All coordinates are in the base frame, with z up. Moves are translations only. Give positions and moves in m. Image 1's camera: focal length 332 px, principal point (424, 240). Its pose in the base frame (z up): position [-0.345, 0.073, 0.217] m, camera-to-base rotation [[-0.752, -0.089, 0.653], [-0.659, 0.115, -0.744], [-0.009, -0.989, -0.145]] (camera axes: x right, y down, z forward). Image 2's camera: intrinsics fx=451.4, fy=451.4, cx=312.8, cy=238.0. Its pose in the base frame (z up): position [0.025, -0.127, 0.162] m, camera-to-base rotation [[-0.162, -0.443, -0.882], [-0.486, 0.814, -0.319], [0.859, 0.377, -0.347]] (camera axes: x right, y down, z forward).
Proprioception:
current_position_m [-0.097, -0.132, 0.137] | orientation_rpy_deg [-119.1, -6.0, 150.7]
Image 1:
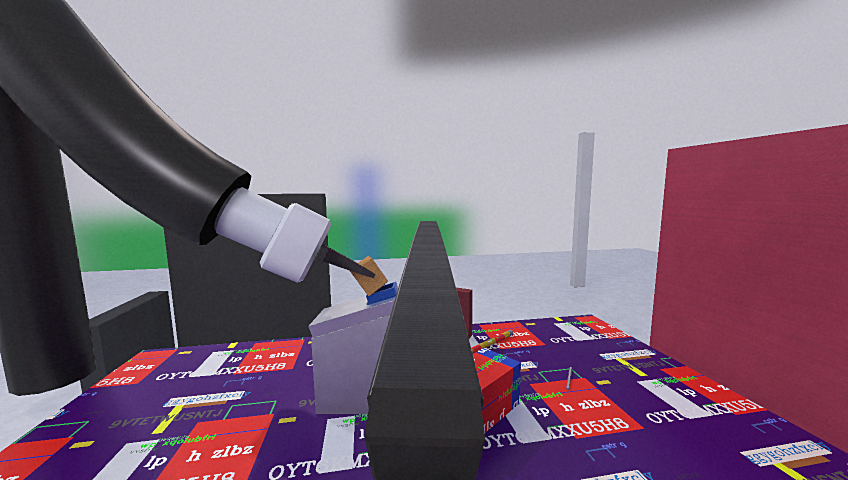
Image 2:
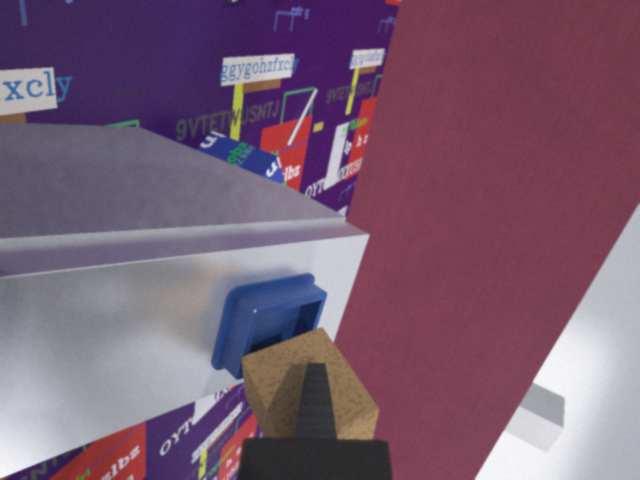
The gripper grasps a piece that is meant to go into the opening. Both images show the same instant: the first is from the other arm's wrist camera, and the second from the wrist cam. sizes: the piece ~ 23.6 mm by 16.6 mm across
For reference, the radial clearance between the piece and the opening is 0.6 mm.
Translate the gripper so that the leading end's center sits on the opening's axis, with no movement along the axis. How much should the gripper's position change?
[0.002, -0.005, 0.001]
